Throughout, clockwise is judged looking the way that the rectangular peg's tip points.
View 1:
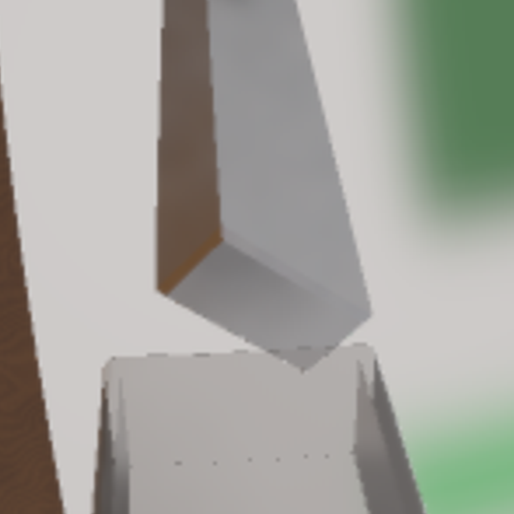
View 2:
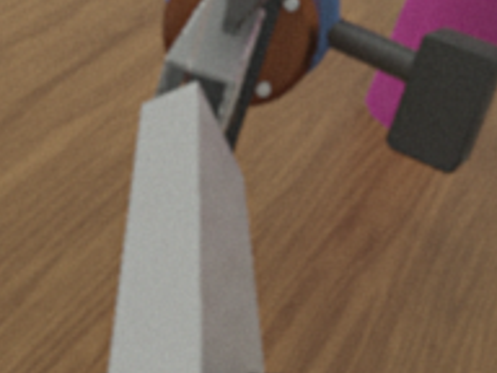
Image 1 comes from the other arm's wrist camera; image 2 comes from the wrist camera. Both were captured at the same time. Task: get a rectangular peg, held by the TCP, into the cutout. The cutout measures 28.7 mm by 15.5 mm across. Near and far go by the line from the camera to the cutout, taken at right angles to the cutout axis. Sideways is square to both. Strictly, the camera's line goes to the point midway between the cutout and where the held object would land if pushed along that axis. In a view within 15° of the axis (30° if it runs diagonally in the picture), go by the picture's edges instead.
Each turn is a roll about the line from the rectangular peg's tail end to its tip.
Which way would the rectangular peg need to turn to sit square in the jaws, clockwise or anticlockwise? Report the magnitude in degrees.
Clockwise, 24 degrees
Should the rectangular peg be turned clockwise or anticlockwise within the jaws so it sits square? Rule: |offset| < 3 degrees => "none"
Clockwise
